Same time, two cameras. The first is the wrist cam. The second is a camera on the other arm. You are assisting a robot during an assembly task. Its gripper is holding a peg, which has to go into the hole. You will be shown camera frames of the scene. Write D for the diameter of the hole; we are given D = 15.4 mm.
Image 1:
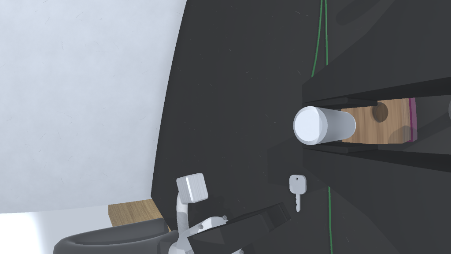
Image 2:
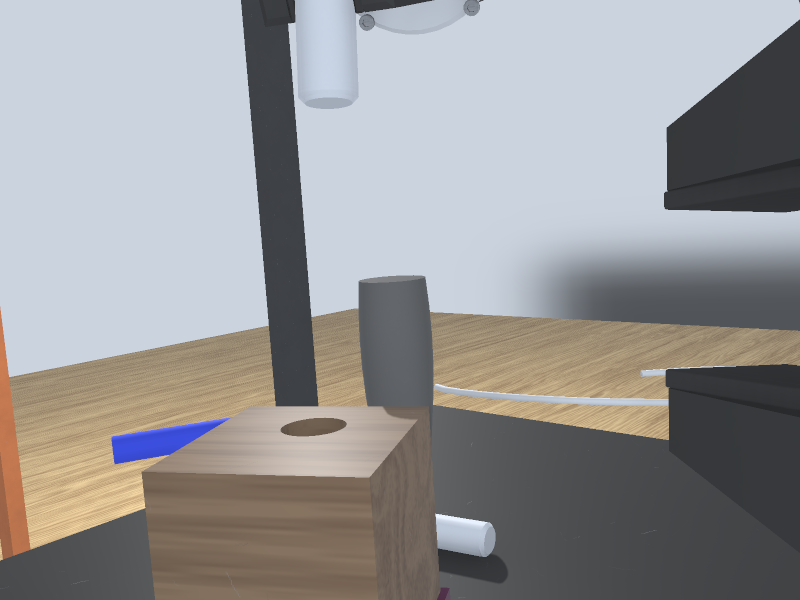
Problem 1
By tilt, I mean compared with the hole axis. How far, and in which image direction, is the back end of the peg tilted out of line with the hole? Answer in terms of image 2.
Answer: 2.4° to the right
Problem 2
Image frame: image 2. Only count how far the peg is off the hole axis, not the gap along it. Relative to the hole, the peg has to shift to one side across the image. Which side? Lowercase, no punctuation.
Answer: left
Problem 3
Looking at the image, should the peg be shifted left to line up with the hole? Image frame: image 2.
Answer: Yes
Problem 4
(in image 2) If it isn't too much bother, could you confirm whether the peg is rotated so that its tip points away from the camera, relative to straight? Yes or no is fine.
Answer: No
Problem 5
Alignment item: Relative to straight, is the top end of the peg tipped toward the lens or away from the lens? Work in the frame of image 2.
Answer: The top end is tipped 6.2° away from the lens.
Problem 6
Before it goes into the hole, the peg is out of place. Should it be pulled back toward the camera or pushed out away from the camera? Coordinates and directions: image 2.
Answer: Pushed out
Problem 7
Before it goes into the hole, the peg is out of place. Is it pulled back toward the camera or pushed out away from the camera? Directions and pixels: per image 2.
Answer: Pulled back
